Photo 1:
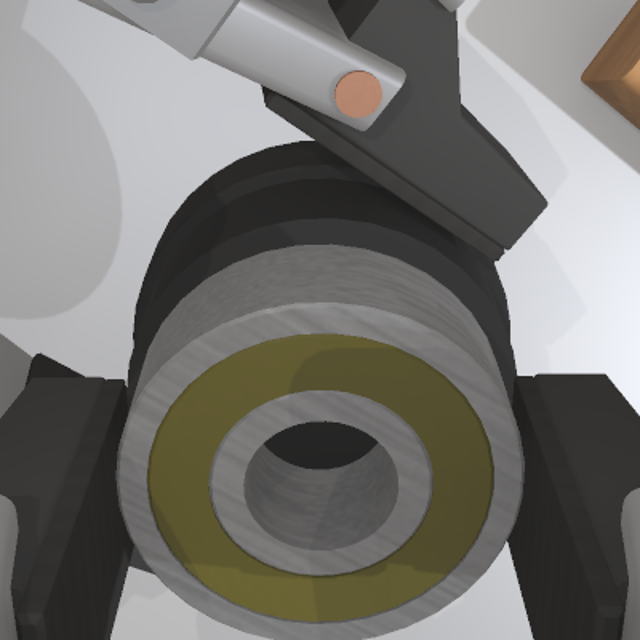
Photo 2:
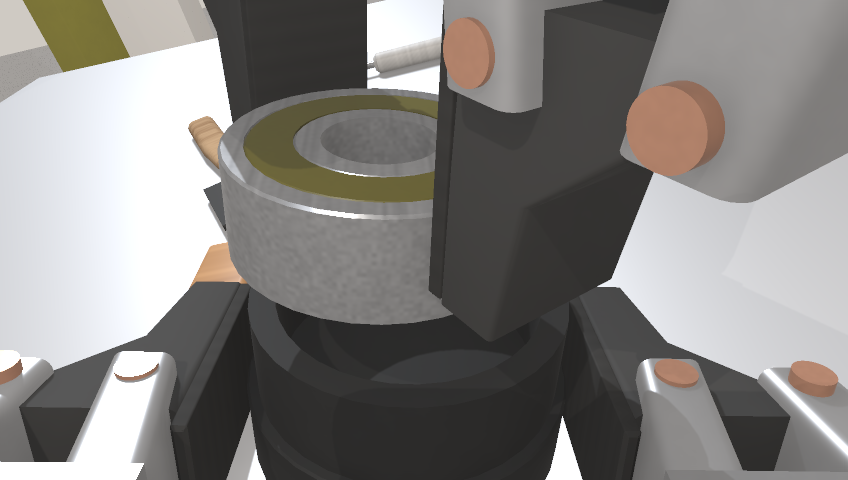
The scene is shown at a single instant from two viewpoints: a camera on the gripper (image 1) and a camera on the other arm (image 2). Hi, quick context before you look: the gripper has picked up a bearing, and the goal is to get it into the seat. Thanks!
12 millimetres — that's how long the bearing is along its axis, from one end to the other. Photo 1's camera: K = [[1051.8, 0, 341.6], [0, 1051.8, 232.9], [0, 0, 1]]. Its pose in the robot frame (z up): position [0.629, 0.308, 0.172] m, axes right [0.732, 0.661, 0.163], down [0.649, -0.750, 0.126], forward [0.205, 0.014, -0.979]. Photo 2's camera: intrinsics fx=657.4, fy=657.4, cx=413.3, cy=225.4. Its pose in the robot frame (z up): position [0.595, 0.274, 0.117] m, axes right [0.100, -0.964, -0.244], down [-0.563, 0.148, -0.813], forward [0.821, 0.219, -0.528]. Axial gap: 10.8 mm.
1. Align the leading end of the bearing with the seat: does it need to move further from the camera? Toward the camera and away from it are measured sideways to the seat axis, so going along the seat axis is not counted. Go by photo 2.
Yes

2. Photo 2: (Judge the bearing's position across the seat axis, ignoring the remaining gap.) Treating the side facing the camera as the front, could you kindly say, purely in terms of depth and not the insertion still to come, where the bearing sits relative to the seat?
In front of it

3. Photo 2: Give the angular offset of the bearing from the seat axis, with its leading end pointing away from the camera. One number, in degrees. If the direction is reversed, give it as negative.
-1

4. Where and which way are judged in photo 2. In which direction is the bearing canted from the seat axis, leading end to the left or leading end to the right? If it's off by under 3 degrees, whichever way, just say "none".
none

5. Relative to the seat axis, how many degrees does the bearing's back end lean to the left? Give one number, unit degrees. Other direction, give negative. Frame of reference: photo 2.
-1
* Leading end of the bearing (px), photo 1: (320, 411)
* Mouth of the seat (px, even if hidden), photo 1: (323, 402)
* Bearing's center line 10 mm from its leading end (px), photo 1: (321, 473)
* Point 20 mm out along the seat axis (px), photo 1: (324, 514)
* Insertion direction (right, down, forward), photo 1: [-0.02, -0.35, 0.93]
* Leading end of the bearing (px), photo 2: (378, 232)
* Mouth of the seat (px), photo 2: (409, 288)
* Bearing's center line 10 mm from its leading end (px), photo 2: (380, 156)
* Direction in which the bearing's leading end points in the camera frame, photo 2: [-0.05, 0.86, 0.51]
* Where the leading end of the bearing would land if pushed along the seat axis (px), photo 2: (378, 303)
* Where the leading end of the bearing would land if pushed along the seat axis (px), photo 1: (320, 359)
